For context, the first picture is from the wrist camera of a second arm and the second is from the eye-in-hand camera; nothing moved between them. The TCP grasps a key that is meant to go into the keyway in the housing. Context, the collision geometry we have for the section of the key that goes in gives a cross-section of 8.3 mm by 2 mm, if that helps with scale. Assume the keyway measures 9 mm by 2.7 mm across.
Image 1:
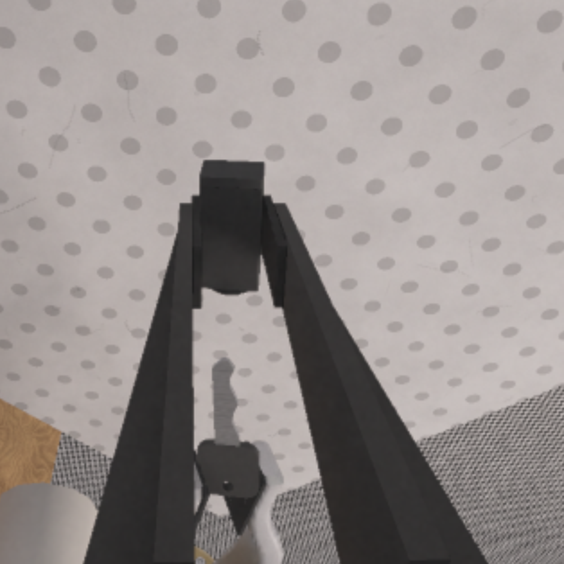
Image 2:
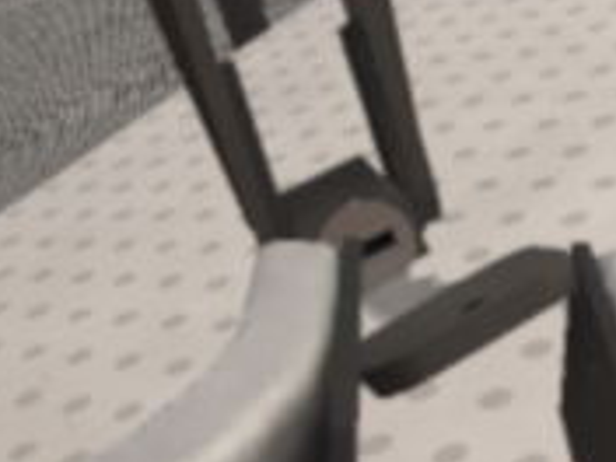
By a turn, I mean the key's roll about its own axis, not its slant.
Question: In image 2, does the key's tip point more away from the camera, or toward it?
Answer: away

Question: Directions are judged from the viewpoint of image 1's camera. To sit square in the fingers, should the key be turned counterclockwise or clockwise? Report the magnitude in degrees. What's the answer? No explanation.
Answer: counterclockwise, 30.8°
